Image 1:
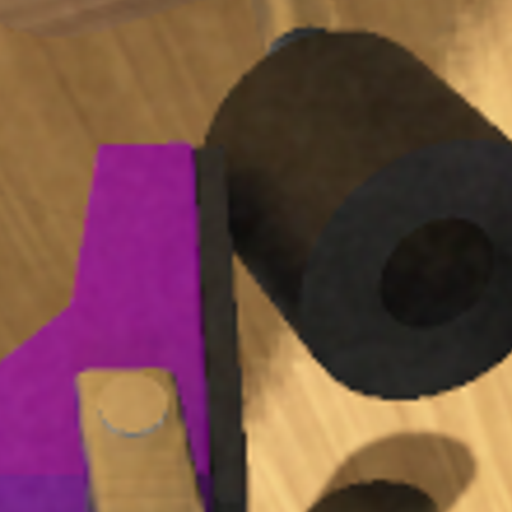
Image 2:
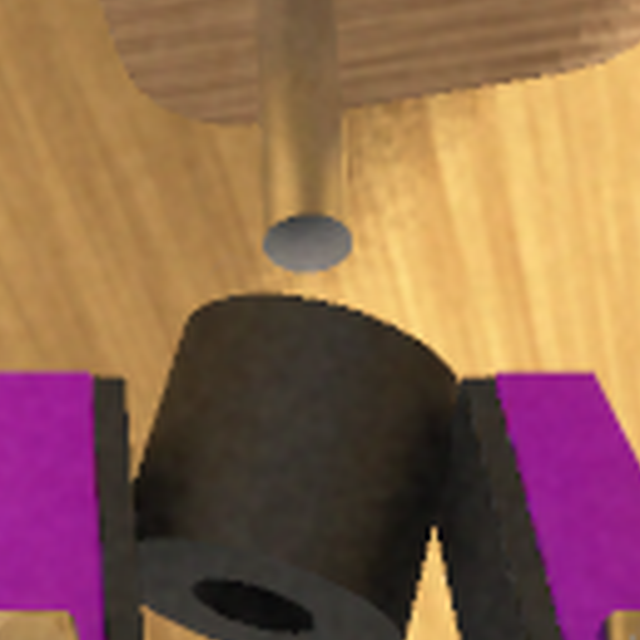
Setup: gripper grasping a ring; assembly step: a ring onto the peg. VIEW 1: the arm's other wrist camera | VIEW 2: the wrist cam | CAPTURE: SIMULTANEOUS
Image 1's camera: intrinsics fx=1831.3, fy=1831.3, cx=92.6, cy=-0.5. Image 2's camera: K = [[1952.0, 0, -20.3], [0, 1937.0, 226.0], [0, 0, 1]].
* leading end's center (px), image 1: (321, 149)
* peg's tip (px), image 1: (305, 57)
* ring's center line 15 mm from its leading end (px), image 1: (405, 239)
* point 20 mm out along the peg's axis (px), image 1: (345, 221)
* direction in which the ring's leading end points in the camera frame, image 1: [-0.31, -0.38, 0.87]
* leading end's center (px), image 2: (321, 365)
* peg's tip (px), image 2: (307, 243)
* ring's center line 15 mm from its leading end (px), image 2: (271, 542)
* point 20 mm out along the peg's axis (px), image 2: (318, 442)
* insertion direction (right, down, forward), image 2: [0.07, -0.73, 0.68]
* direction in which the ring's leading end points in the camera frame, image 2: [0.32, -0.84, 0.45]
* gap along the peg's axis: 12.2 mm
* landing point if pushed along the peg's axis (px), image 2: (314, 248)
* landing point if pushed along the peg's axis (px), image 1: (298, 53)

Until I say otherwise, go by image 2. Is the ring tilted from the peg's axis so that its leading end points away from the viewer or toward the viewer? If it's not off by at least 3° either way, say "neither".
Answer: toward

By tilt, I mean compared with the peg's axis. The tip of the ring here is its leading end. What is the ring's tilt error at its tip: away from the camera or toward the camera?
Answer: The tip is off by 12.0° toward the camera.

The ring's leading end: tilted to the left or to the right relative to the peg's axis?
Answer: right

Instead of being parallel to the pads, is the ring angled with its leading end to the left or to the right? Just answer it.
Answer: right

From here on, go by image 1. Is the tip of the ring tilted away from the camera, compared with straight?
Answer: Yes

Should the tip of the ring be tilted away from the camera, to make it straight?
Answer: No
